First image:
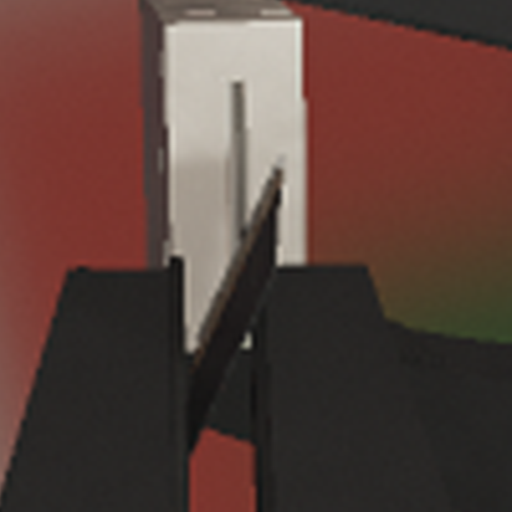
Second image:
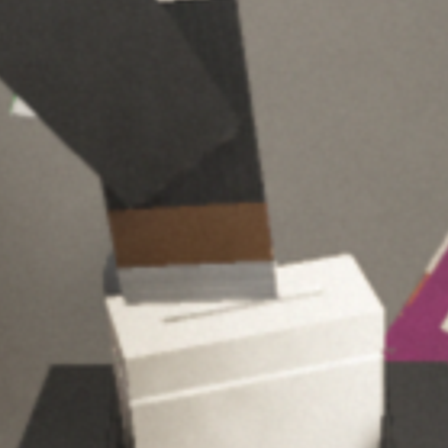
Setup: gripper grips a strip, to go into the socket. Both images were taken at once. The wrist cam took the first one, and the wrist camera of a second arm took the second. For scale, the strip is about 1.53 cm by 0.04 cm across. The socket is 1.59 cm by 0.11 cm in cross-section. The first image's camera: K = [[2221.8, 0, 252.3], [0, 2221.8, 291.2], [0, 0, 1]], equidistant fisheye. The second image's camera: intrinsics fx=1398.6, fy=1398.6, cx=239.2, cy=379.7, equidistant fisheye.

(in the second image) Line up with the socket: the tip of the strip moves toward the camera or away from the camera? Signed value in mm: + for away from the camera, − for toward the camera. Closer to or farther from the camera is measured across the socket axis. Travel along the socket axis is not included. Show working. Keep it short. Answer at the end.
The second image: tip at x=201, y=301, socket at x=242, y=304
The first image: tip at x=241, y=244, socket at x=237, y=187
Let g be the gap along the axis, d the offset away from the second image's camera, and s the offset to the right in the second image
s ≈ -4.0 mm
In the second image it looks 0.4 mm out along the axis: 0.82 g + 0.57 d + 0.01 s = 0.4
In the first image it looks 3.8 mm out along the axis: 0.24 g - 0.64 d - 0.73 s = 3.8
Solving: g = 1.2 mm, d = -0.9 mm
Final answer: 0.9
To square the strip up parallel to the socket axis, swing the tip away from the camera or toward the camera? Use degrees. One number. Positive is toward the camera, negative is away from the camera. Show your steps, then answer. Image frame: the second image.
If it were straight, the strip would be seen about 55° from end-on
It's seen about 64° from end-on
Its tail end leans 64 - 55 = 9° away from the camera, so its tip points toward the camera
Final answer: -9
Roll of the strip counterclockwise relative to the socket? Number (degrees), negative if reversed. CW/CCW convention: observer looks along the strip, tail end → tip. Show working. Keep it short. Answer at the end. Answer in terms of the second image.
Across its tip, its midline runs from x=127, y=304 to x=277, y=299
Matched to the socket, that would run from x=125, y=319 to x=275, y=284
So it's rolled about 24° clockwise
Final answer: -24
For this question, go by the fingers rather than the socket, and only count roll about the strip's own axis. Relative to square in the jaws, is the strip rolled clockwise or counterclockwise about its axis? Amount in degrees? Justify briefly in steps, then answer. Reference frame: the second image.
Across its tip, its midline runs from x=127, y=304 to x=277, y=299
Square in the fingers, that would run from x=125, y=319 to x=275, y=284
So it's rolled about 25° clockwise
Final answer: clockwise, 25°
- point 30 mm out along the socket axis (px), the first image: x=296, y=285
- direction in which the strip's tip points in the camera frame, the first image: [0.03, -0.31, 0.95]
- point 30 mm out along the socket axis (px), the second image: x=228, y=17
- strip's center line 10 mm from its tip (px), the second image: x=185, y=206
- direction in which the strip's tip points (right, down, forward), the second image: [0.14, 0.86, 0.49]
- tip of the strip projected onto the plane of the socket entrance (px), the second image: x=201, y=312
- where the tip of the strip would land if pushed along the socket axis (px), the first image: x=239, y=240
